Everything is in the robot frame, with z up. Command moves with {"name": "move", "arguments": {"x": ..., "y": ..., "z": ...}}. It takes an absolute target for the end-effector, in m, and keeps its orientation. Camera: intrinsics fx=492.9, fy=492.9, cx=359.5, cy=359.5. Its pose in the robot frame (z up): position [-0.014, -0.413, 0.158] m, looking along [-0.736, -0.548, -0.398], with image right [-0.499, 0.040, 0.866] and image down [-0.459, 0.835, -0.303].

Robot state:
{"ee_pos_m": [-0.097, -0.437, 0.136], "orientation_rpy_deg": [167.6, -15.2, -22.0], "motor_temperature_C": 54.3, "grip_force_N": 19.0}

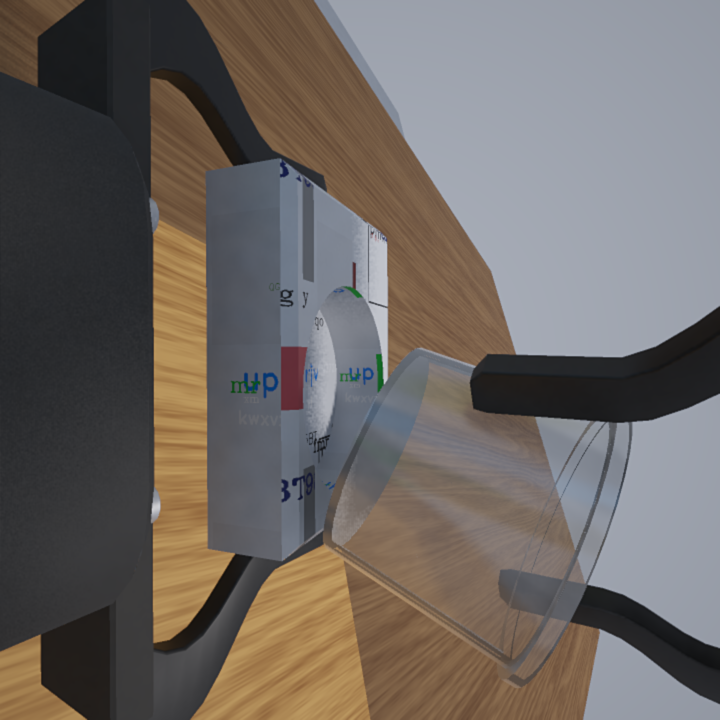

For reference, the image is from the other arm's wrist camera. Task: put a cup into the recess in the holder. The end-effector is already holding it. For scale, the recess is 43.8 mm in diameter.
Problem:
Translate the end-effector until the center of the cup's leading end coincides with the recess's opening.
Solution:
{"name": "move", "arguments": {"x": -0.103, "y": -0.455, "z": 0.127}}
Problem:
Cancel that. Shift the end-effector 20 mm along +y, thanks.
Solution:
{"name": "move", "arguments": {"x": -0.097, "y": -0.417, "z": 0.136}}
